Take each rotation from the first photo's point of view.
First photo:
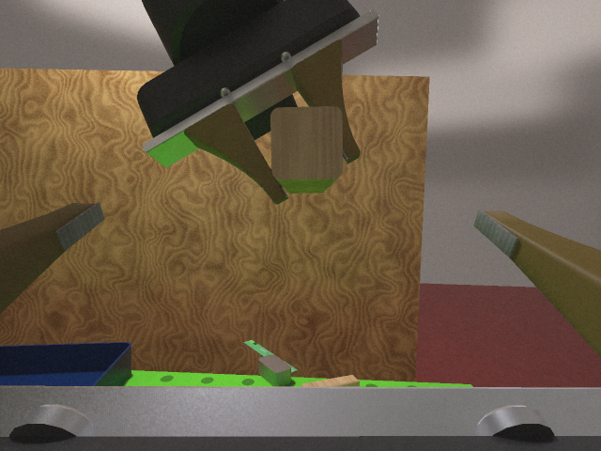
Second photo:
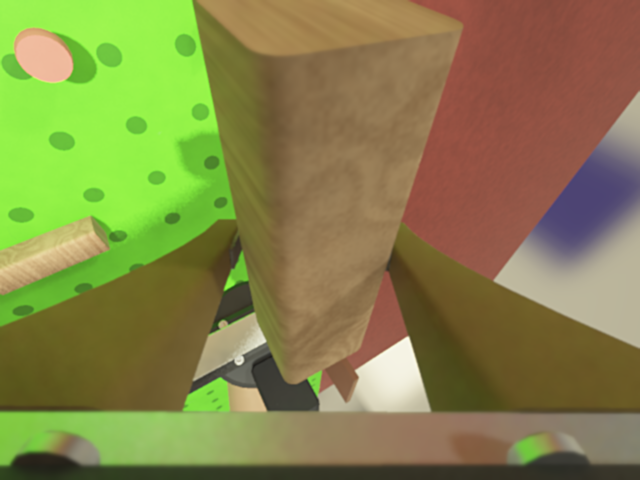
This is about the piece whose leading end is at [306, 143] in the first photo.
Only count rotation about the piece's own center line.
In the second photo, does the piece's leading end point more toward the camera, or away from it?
Away
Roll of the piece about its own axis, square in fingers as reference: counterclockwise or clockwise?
Clockwise
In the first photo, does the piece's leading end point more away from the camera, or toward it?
Toward
